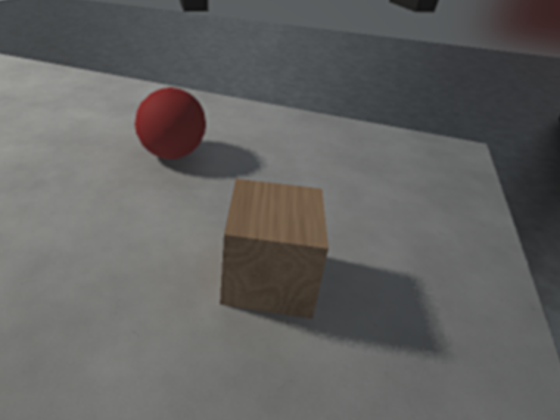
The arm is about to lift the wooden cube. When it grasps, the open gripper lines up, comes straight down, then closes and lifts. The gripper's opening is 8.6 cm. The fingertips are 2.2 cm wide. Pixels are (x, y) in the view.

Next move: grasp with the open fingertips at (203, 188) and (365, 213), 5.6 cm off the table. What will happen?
The fingers miss it, and close on air.
